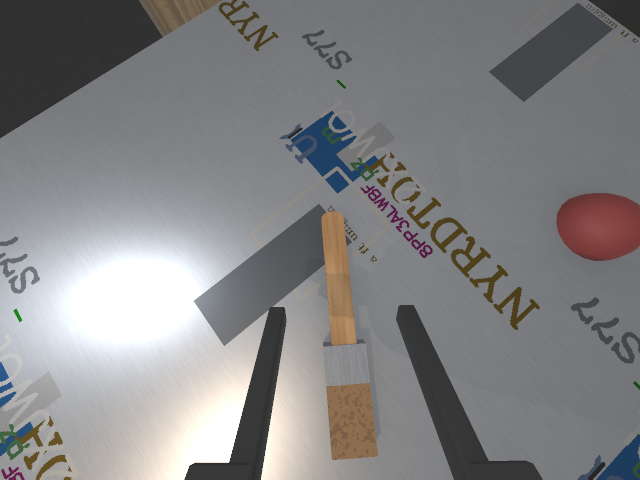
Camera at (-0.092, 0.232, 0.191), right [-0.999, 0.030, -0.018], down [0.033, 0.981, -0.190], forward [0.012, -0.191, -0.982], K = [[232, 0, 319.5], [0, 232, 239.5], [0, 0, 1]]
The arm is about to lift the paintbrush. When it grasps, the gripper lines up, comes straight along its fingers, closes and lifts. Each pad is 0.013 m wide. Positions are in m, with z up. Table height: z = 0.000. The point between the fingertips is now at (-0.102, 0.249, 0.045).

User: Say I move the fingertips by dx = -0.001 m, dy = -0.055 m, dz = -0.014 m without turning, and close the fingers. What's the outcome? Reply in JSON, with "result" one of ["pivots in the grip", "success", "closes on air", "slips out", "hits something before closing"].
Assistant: {"result": "closes on air"}
